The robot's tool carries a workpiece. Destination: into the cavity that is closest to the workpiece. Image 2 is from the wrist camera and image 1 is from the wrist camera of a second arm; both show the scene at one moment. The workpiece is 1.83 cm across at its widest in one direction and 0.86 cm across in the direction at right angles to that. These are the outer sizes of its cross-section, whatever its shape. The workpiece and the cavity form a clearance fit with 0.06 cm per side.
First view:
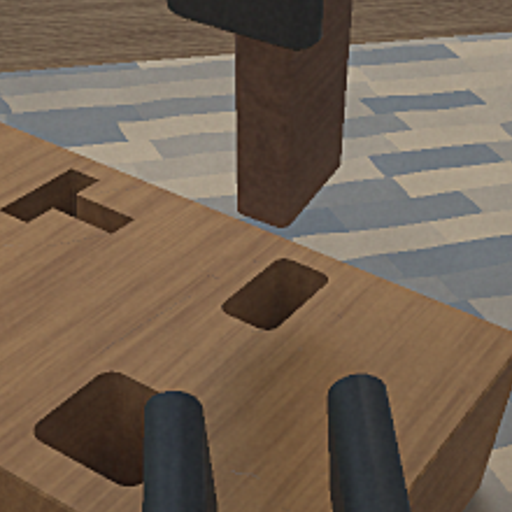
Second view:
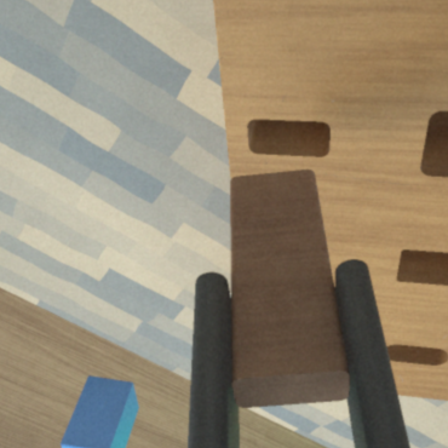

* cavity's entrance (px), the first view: [276, 292]
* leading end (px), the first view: [289, 186]
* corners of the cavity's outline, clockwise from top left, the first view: [215, 309], [281, 255], [333, 277], [270, 333]
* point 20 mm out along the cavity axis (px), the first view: [291, 179]
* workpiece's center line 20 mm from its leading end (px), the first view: [293, 66]
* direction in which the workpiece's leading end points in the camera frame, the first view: [0.04, 0.66, 0.75]
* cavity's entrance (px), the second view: [288, 138]
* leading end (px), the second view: [273, 188]
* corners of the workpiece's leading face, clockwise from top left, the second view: [228, 176], [314, 168], [315, 199], [233, 207]
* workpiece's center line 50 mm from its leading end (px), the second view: [290, 383]
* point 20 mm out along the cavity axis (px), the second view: [277, 191]
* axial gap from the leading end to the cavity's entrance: 18.1 mm
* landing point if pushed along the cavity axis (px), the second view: [283, 140]
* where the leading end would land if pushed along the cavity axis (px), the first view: [276, 287]
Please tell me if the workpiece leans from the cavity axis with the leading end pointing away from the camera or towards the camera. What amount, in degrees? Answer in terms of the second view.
away, 2°
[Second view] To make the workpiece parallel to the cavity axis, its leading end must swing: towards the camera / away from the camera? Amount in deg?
towards, 2°
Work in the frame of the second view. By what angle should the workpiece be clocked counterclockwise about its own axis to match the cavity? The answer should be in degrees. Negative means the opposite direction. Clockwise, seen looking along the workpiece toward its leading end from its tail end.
-2
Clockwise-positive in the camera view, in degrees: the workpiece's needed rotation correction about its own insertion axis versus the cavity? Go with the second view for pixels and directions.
2°
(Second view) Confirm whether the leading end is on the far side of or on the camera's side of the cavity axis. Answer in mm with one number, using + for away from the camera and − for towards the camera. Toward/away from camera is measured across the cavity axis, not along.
0.9
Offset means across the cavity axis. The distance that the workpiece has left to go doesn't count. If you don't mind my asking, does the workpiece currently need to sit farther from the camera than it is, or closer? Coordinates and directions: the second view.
closer
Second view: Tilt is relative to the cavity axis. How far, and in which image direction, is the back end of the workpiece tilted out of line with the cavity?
11° to the right
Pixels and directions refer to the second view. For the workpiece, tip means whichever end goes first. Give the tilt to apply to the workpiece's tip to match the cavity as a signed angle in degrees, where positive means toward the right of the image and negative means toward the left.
+11°
